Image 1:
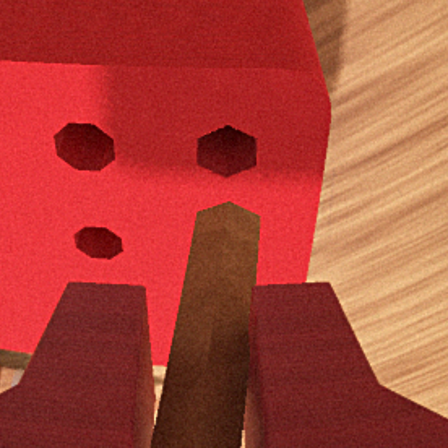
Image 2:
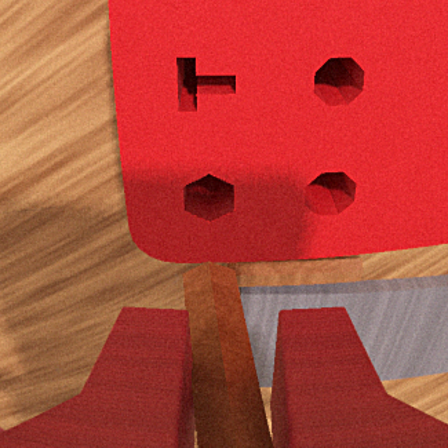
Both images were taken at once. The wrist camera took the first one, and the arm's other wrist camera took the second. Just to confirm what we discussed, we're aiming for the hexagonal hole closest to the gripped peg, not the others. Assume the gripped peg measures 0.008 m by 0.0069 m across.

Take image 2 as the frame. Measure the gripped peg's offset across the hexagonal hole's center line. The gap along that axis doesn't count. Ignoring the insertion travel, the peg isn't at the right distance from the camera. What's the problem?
It's too far from the camera.
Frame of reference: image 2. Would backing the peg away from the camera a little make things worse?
Yes
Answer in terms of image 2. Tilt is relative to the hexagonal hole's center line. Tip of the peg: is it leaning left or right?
Left.
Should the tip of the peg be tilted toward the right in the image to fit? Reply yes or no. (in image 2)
yes
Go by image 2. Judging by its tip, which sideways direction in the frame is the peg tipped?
Left
